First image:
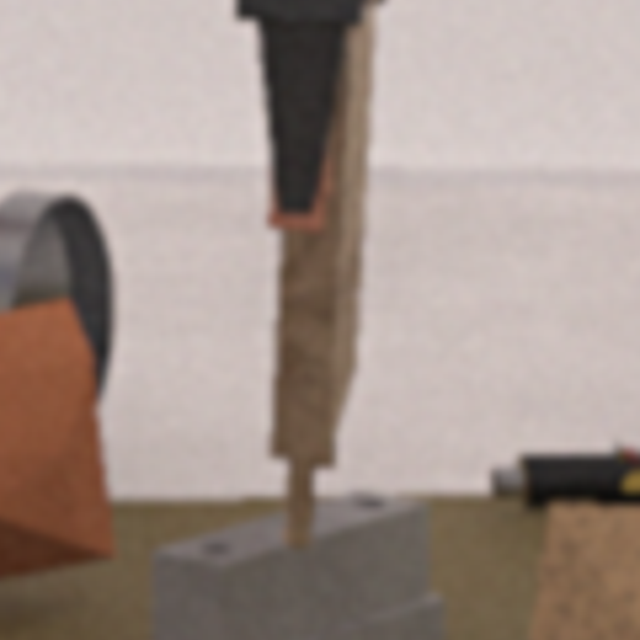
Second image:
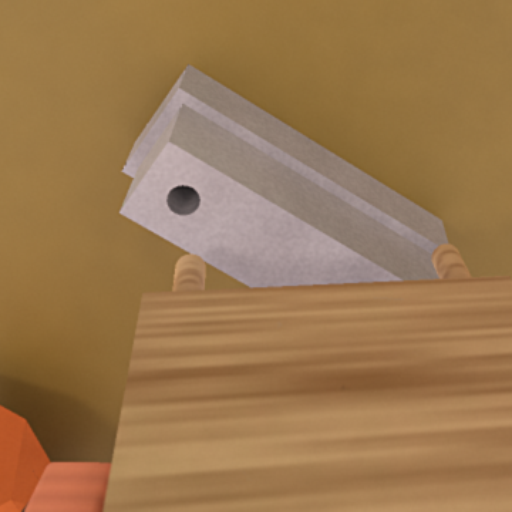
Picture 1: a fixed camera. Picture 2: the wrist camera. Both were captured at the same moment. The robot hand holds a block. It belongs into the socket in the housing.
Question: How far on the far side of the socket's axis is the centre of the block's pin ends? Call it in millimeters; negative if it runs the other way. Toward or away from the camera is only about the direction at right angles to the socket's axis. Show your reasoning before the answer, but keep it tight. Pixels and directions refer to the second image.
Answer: The second image: tip at (320, 260), socket at (289, 261)
The first image: tip at (309, 505), socket at (294, 525)
Let g be the gap along the axis, d the offset away from the second image's camera, and s the offset to the right in the second image
s ≈ 4.9 mm
In the second image it looks -0.3 mm out along the axis: 0.51 g + 0.86 d - 0.03 s = -0.3
In the first image it looks 3.3 mm out along the axis: 0.97 g + 0.02 d - 0.24 s = 3.3
Solving: g = 4.7 mm, d = -3.0 mm
Answer: -3.0
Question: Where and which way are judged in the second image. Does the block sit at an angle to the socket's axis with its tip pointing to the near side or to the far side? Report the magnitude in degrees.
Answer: 3° to the far side
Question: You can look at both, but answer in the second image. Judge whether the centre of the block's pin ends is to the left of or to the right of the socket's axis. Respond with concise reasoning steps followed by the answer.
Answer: Tip at (320, 260), socket at (289, 261)
Gap along the axis ≈ 4.6 mm
Pushed straight in, it lands at (320, 245)
Its miss has a component of 30.9 px right
Scale that way ≈ 6.25 px/mm
Offset = 30.9 / 6.25 = 4.9 mm
Answer: Right
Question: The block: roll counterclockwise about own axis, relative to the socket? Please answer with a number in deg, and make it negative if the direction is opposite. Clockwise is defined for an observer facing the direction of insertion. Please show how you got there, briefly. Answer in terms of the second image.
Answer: Across its tip, its midline runs from (176, 266) to (457, 254)
Matched to the socket, that would run from (199, 192) to (432, 323)
So it's rolled about 33° counterclockwise
Answer: +33
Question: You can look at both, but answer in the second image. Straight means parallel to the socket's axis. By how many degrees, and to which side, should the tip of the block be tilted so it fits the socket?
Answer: 5° to the right
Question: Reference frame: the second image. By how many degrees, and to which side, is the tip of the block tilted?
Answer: 5° to the left
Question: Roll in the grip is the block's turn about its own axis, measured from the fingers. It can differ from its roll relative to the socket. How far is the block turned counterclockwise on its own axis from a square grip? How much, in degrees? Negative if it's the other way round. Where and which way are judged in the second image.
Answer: -1
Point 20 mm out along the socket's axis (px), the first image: (294, 403)
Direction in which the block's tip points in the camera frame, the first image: [-0.06, 0.90, 0.43]
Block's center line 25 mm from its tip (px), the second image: (339, 352)
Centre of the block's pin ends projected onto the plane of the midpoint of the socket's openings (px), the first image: (309, 533)
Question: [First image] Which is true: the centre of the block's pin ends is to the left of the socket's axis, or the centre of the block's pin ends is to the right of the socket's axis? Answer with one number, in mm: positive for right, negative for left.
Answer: +2.5
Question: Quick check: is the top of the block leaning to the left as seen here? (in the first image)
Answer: No.
